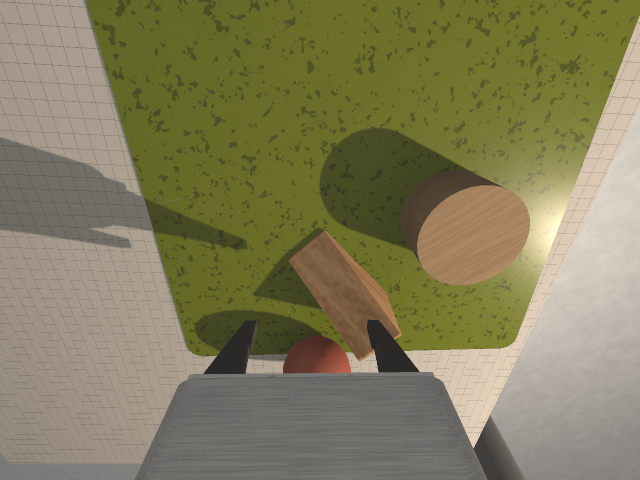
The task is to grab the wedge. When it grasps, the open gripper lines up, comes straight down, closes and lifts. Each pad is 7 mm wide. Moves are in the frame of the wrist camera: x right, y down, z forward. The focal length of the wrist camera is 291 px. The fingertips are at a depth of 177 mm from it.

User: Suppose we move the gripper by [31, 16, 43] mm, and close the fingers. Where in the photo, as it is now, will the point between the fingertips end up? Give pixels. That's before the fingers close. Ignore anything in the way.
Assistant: [354, 328]

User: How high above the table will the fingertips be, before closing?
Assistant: 21 mm

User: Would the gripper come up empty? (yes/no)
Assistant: yes
